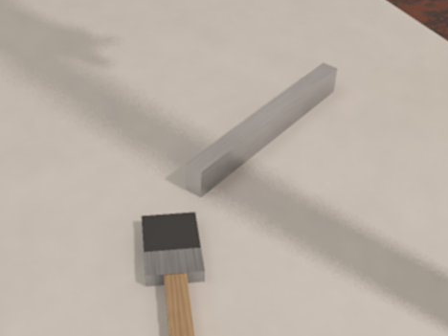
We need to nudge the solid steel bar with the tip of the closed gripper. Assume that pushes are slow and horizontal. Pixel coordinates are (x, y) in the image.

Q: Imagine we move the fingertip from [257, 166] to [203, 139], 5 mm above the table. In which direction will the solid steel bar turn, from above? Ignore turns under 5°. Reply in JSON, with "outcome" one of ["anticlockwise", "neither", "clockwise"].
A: {"outcome": "clockwise"}
